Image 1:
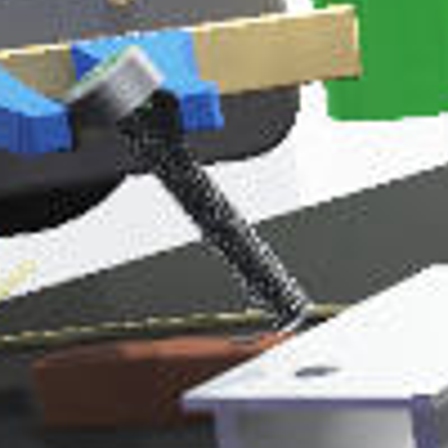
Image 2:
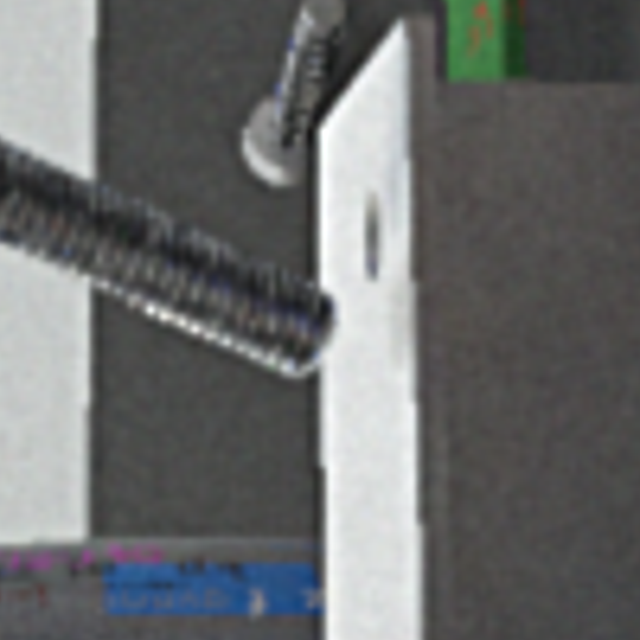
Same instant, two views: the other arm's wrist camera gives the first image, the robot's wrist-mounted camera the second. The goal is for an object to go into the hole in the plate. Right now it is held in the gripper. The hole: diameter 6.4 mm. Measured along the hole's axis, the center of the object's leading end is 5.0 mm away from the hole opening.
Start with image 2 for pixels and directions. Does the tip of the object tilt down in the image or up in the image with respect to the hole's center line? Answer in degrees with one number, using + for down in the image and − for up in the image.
21
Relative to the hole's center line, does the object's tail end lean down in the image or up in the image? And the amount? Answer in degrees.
21 degrees up
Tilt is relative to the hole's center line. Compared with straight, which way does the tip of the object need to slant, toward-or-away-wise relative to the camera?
Toward the camera
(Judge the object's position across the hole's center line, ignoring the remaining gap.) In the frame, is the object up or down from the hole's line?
It's down from the line in the frame.
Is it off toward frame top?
No
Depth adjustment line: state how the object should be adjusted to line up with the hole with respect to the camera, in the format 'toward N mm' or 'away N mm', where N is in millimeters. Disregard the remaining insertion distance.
away 7.0 mm
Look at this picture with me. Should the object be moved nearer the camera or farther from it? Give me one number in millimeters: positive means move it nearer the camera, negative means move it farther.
-7.0 mm
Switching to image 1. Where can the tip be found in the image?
(296, 318)
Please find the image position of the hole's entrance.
(315, 371)
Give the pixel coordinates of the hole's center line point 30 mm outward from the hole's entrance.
(280, 128)
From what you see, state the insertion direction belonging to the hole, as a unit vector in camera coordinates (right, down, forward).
[0.10, 0.93, 0.35]
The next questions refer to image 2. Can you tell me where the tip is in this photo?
(312, 334)
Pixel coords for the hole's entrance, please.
(372, 234)
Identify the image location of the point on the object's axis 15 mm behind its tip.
(113, 242)
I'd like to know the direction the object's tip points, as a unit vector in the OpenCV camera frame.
[0.87, 0.41, 0.29]
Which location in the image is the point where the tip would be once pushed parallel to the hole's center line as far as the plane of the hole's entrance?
(391, 336)
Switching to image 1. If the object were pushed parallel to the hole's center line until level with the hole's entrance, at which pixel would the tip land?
(302, 356)
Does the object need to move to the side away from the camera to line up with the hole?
No
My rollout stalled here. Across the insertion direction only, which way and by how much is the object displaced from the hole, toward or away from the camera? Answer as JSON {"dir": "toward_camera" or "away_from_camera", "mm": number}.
{"dir": "away_from_camera", "mm": 9.5}
